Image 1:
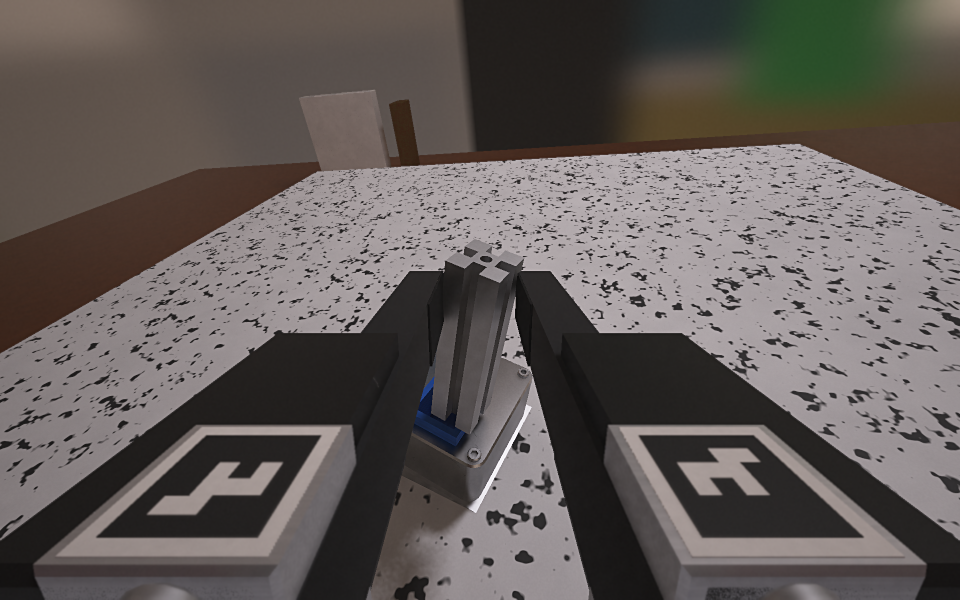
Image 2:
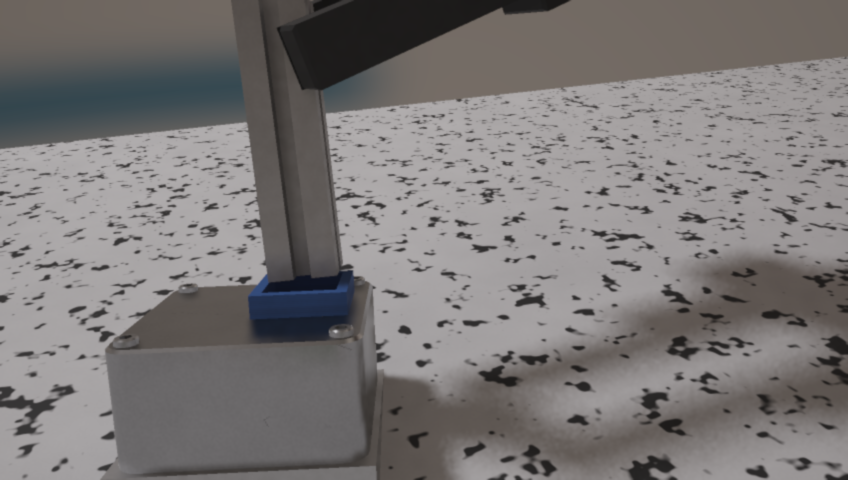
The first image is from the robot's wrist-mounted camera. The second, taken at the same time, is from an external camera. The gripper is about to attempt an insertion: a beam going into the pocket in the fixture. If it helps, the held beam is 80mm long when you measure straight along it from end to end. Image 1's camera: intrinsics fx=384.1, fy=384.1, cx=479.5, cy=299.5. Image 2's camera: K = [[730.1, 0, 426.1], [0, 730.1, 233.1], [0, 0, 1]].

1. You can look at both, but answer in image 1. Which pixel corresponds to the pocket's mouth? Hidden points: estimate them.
[446, 402]
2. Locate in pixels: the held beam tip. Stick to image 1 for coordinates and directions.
[461, 408]
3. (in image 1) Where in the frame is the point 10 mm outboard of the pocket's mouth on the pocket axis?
[446, 388]
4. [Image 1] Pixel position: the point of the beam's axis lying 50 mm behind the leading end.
[475, 326]
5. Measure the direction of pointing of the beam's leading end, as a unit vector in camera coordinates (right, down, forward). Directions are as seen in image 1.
[-0.13, 0.80, 0.59]
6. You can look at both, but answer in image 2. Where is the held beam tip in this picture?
[307, 272]
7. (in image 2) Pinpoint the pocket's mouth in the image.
[303, 282]
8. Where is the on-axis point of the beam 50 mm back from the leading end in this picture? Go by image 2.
[286, 106]
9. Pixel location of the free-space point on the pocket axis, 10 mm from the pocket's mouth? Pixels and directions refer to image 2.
[301, 248]
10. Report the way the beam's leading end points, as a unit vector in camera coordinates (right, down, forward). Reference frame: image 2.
[0.10, 0.99, 0.14]
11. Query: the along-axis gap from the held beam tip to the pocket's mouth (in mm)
1 mm
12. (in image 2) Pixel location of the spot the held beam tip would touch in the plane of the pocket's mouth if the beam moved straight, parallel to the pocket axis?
[307, 275]
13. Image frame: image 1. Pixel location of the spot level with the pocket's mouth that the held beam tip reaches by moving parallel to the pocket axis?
[461, 409]
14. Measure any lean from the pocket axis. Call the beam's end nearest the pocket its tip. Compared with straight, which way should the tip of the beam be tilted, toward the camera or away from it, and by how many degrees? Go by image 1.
Away from the camera, 2°
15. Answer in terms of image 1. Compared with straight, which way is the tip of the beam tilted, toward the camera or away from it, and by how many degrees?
Toward the camera, 2°
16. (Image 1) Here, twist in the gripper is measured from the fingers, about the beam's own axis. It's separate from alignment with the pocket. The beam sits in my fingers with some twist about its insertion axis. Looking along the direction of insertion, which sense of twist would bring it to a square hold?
Counterclockwise
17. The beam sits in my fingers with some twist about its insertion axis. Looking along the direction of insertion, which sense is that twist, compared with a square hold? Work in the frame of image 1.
Clockwise
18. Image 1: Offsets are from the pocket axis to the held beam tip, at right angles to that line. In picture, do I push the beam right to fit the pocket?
No
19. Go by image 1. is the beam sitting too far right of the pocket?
yes
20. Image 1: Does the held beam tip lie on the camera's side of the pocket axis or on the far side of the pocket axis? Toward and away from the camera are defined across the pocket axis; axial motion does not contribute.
camera's side
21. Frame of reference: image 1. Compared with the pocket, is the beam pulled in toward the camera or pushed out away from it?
Pulled in
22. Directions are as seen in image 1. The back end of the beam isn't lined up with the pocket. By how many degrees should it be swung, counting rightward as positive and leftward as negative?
-4°
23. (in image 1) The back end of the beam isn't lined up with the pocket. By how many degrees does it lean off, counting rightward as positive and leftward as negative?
+4°
